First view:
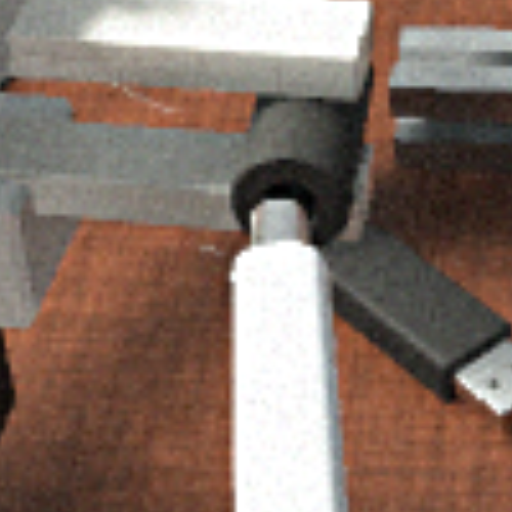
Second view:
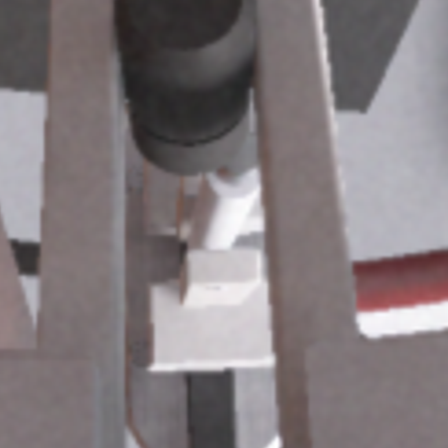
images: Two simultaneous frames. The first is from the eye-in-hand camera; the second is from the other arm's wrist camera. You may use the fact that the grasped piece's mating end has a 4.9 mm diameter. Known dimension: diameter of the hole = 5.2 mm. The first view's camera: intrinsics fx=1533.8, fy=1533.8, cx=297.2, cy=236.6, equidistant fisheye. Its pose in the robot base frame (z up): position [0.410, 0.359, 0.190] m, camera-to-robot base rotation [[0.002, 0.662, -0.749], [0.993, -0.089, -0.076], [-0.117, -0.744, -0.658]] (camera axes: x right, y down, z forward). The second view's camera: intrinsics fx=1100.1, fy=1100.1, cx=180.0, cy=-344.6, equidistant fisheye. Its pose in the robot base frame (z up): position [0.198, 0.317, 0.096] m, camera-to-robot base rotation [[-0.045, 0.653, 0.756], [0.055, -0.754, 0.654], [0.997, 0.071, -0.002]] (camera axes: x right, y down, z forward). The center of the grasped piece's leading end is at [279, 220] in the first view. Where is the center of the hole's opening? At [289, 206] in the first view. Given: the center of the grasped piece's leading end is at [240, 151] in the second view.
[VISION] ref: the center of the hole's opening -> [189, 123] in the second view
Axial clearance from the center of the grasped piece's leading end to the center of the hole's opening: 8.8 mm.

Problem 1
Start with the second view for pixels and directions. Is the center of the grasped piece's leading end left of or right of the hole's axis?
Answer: right
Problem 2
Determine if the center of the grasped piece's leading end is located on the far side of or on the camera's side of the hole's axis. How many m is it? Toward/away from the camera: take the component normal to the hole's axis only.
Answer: far side, 0.0008 m
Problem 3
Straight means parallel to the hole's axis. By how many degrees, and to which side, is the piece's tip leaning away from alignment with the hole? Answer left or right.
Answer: 3 degrees, right
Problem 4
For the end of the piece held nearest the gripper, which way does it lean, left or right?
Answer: left
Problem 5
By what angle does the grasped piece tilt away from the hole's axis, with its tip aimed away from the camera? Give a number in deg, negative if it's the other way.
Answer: -10
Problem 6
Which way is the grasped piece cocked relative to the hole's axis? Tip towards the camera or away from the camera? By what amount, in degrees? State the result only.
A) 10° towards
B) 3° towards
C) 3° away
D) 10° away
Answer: A
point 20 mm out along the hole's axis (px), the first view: [256, 351]
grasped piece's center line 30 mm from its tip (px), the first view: [291, 489]
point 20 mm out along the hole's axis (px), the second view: [192, 194]
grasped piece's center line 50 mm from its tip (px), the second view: [213, 225]
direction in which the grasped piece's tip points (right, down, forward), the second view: [0.03, -0.62, -0.78]
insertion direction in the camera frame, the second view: [-0.02, -0.75, -0.66]
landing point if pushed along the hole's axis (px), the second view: [242, 117]
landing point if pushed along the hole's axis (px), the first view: [293, 160]
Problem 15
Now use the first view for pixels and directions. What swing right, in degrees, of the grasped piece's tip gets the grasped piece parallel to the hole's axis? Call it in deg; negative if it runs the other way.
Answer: 10
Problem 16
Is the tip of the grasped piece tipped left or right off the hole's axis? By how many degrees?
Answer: left, 10°
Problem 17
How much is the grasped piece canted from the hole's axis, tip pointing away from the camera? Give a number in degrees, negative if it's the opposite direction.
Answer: 0
